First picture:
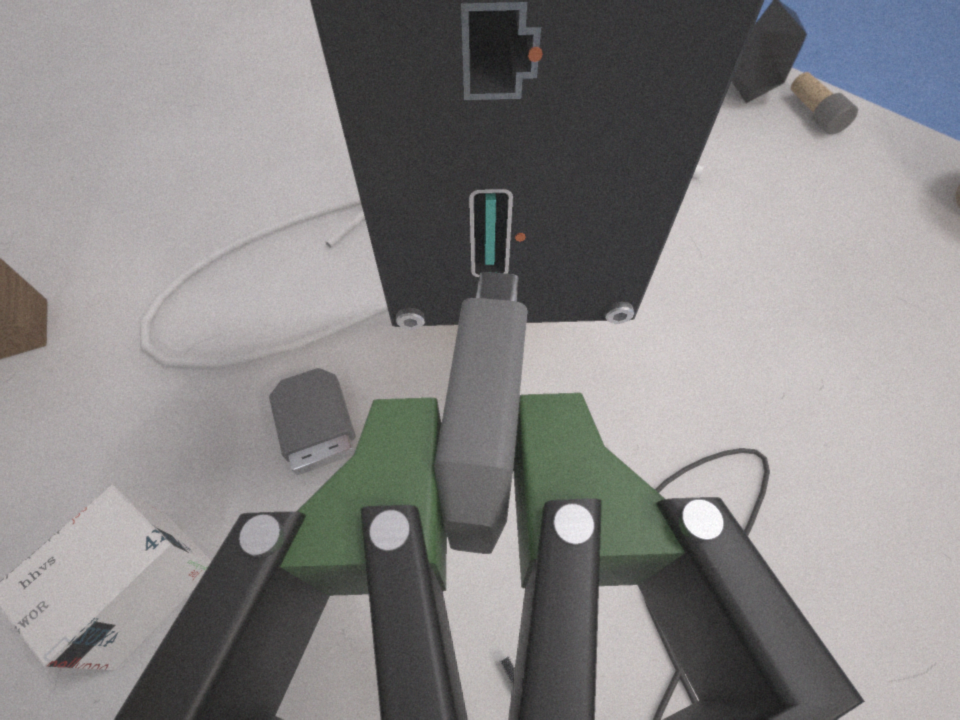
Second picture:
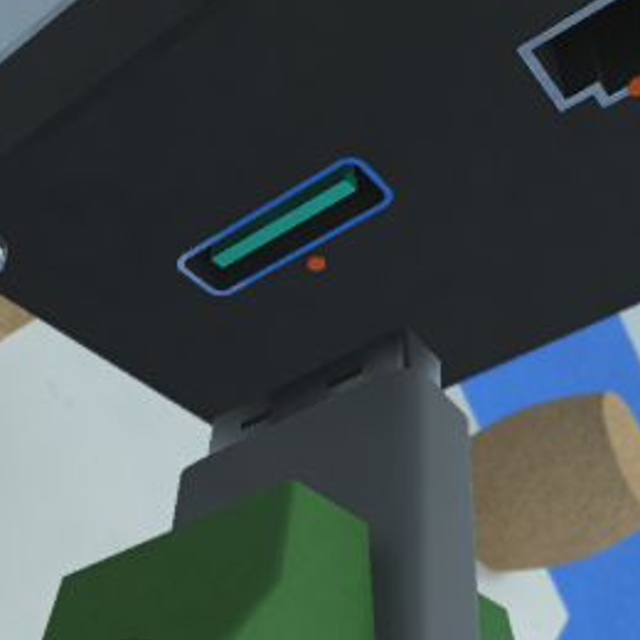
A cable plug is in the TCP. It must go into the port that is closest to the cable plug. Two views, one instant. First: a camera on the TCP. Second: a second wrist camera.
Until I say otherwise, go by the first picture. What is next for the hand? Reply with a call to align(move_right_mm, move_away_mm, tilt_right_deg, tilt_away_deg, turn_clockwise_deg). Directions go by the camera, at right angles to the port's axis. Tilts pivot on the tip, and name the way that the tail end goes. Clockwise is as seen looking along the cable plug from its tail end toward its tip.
align(-0.6, 3.9, 9, 0, 0)

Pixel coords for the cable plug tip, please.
(497, 314)

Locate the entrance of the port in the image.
(490, 237)

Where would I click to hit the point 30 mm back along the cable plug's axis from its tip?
(477, 476)

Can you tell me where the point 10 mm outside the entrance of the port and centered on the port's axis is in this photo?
(492, 274)

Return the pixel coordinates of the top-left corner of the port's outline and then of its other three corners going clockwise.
(473, 193), (509, 192), (504, 274), (475, 275)

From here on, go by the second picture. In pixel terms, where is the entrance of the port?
(281, 231)

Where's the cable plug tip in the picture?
(321, 393)

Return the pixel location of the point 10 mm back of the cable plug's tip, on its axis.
(316, 477)

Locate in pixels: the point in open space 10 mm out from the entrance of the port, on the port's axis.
(283, 303)

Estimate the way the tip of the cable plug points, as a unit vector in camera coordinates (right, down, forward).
[0.06, -0.78, 0.62]

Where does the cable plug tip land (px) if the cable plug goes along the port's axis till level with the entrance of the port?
(312, 216)

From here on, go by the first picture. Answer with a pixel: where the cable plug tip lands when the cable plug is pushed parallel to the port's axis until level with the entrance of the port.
(492, 223)
